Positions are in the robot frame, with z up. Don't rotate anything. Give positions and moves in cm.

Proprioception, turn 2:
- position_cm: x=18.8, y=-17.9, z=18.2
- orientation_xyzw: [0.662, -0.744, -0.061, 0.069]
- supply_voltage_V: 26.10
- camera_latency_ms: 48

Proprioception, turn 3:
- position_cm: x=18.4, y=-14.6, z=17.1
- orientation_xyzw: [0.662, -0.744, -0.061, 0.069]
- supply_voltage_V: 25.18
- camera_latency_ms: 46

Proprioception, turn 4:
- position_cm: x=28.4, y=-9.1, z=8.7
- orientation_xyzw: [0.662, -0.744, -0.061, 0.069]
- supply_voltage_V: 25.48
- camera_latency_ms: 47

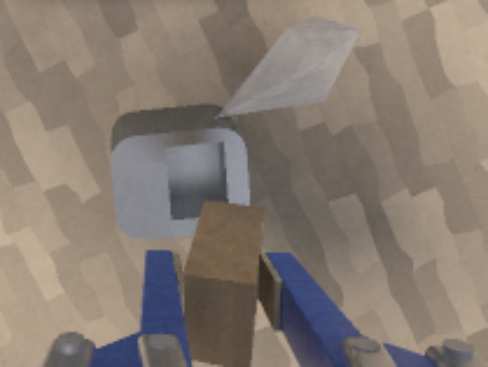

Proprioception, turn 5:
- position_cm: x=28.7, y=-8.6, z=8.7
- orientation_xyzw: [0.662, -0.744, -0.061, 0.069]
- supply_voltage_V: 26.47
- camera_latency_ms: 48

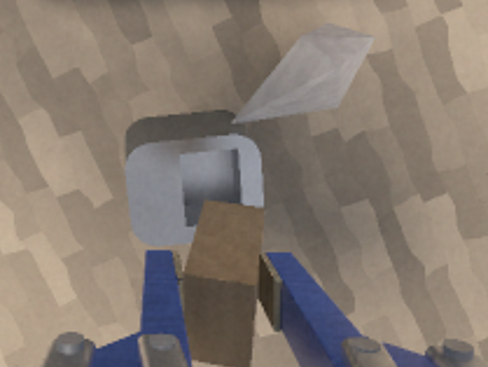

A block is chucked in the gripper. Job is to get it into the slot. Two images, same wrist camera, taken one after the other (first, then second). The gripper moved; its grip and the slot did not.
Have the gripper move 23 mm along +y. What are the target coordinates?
x=28.7, y=-6.3, z=8.7
